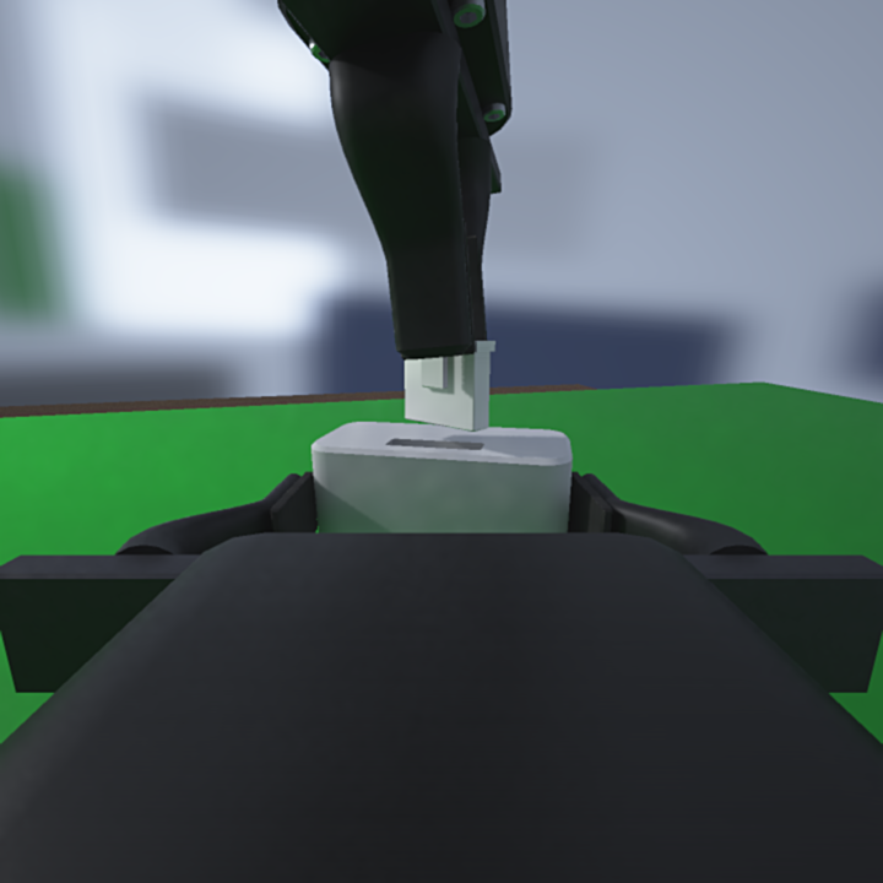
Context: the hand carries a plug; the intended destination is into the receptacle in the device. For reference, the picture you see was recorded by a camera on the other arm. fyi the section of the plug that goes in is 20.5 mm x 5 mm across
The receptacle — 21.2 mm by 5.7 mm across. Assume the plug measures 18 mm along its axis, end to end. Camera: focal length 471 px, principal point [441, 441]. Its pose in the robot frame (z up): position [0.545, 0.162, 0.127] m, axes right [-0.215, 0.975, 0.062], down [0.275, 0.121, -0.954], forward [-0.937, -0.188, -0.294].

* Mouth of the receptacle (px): [434, 444]
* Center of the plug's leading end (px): [444, 423]
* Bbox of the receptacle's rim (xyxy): [384, 438, 484, 450]
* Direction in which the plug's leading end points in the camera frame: [0.00, 0.97, 0.23]
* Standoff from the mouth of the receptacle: 5 mm
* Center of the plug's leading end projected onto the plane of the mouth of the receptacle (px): [444, 444]
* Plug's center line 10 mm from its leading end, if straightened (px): [444, 377]
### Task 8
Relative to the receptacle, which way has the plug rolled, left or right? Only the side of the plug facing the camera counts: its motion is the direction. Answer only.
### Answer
Left
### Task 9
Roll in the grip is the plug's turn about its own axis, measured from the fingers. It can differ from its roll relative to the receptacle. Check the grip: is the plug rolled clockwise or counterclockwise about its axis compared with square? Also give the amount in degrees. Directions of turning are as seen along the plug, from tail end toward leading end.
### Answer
Clockwise, 31°
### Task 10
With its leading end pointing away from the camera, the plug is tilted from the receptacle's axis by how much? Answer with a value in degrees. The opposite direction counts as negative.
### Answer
-2
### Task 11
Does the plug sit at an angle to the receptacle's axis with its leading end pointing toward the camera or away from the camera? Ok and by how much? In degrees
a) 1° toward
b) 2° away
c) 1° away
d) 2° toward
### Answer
d
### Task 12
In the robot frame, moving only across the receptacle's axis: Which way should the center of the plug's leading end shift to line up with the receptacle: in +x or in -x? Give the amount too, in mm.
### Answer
0 mm
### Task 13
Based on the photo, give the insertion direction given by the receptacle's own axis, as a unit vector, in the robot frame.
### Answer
[0.01, 0.07, -1.00]
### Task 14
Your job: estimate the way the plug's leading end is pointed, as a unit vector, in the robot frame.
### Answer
[0.05, 0.08, -1.00]
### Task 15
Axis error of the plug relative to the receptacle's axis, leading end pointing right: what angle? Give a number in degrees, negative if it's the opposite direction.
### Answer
0
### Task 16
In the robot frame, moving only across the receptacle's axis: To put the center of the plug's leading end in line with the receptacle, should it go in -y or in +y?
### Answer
-y
